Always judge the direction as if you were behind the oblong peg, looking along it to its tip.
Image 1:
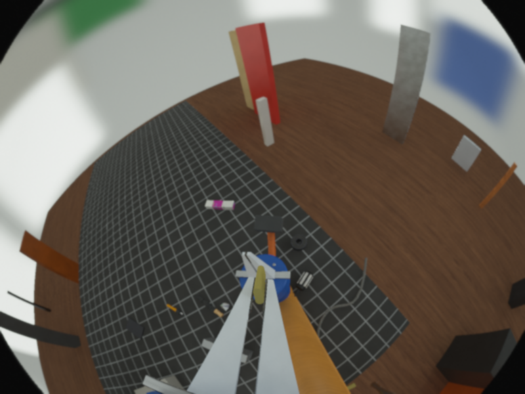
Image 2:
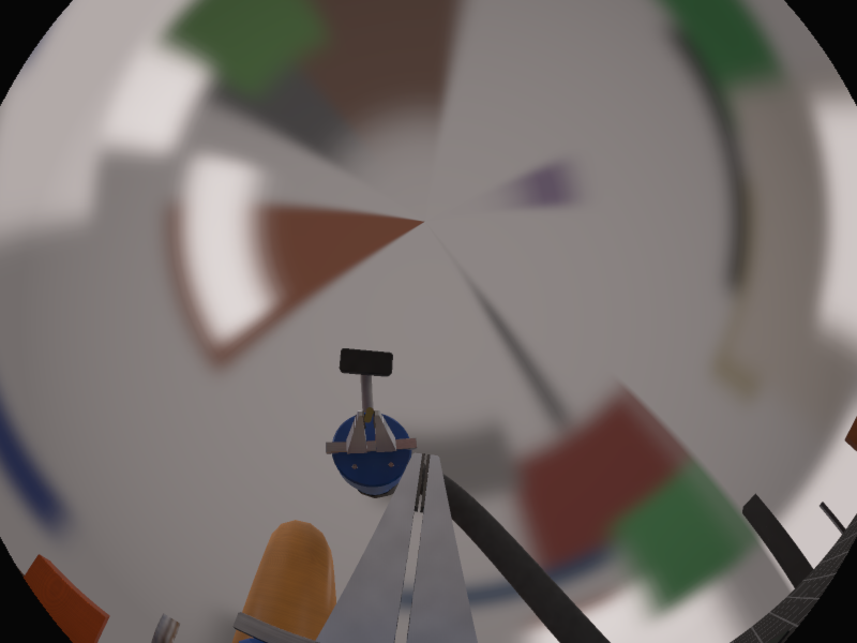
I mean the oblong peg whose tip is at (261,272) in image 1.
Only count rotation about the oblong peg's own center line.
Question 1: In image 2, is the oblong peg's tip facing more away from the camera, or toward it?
Toward
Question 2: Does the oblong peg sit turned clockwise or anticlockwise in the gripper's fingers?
Anticlockwise
